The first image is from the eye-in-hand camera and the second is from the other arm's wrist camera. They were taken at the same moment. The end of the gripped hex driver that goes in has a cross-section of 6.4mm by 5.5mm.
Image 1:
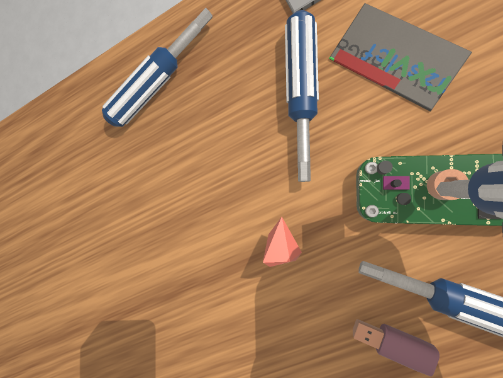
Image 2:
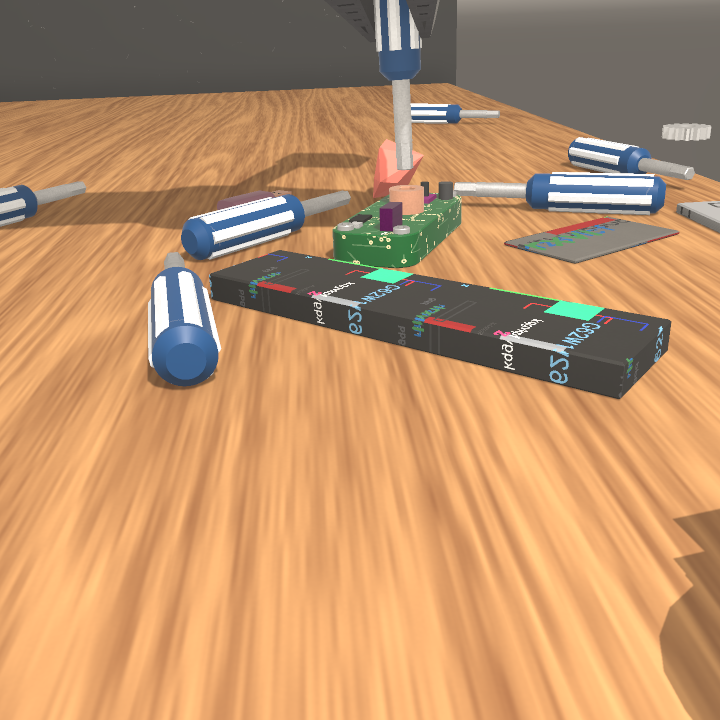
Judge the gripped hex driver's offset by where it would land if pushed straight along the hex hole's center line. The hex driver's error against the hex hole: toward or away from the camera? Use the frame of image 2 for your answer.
Away
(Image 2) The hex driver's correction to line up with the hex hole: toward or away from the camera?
Toward
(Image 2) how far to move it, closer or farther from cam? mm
closer, 6 mm
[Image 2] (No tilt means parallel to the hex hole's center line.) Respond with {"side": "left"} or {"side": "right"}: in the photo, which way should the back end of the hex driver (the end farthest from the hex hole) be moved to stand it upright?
{"side": "right"}
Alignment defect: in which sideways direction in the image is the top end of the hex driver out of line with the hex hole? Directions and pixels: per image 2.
Left
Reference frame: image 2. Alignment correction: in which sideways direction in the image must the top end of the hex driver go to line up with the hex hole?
Right
